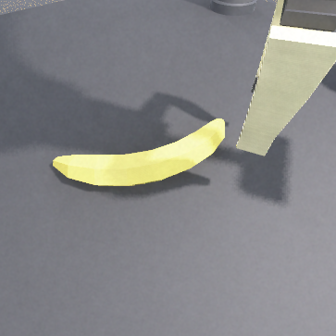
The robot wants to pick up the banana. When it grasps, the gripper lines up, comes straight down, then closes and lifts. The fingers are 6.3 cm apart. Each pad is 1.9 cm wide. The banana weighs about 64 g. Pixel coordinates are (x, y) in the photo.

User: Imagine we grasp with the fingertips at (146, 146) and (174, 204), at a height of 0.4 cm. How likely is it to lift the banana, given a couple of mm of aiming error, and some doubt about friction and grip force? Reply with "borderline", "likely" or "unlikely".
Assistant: likely
